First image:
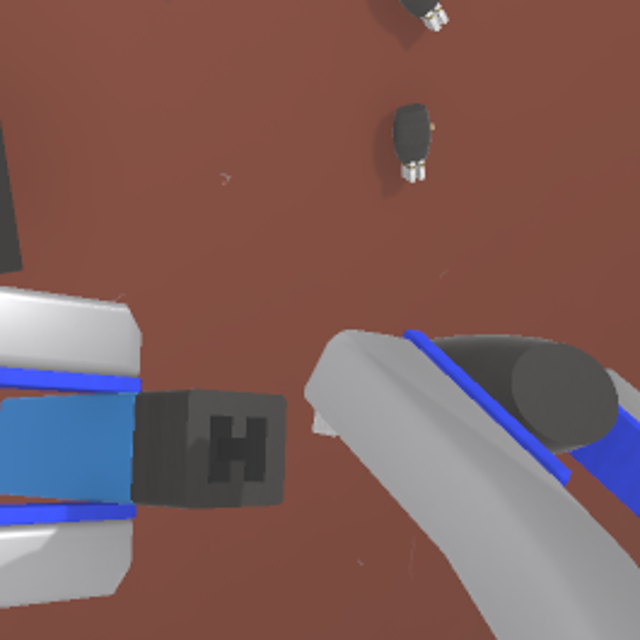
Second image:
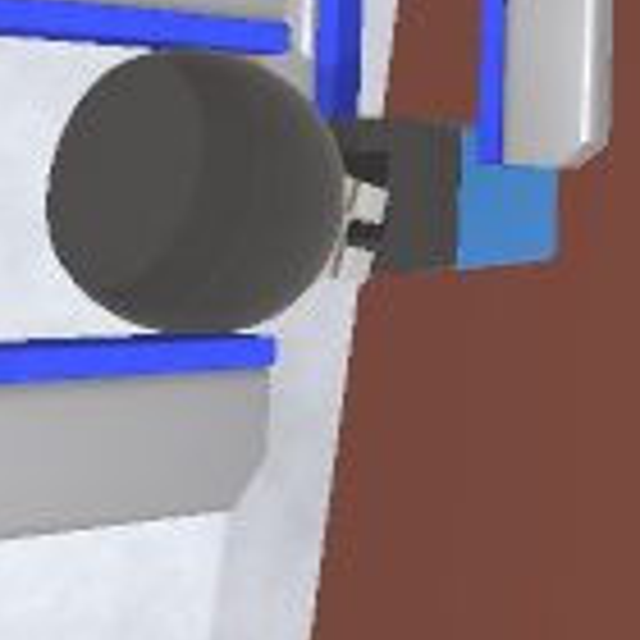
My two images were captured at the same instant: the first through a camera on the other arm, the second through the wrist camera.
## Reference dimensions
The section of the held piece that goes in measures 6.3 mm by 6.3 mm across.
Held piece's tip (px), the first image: (343, 405)
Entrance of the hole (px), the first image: (238, 449)
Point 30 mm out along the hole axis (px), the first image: (463, 452)
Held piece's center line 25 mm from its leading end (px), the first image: (534, 396)
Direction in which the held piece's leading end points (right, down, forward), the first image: [-0.73, 0.04, 0.68]
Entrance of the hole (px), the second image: (341, 194)
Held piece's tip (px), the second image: (332, 230)
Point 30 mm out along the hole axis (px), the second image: (141, 189)
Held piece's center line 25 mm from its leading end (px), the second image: (156, 179)
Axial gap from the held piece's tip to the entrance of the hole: 13 mm
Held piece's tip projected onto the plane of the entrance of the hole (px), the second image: (398, 228)
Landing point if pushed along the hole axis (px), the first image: (259, 407)
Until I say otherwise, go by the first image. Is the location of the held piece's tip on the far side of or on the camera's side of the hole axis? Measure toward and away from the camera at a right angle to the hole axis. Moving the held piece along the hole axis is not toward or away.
Far side
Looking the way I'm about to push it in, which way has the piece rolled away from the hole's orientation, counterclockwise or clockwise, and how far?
Clockwise, 8.8°.
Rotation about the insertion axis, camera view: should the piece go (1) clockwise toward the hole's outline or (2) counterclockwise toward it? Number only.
2
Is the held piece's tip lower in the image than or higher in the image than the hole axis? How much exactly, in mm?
Higher, 4 mm
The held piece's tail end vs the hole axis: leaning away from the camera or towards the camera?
Towards
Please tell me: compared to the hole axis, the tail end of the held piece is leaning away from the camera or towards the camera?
Towards
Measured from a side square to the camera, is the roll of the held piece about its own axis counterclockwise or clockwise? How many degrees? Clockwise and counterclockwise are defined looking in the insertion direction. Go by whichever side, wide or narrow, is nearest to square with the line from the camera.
Clockwise, 13.8°
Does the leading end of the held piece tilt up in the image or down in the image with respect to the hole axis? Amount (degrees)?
Down, 0.5°
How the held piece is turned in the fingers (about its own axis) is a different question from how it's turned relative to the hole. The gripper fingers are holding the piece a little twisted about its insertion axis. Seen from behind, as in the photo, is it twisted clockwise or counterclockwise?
Clockwise
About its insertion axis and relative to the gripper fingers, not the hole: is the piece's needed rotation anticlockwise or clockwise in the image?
anticlockwise
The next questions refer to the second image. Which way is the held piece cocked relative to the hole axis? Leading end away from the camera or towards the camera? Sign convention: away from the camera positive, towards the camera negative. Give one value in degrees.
0.4
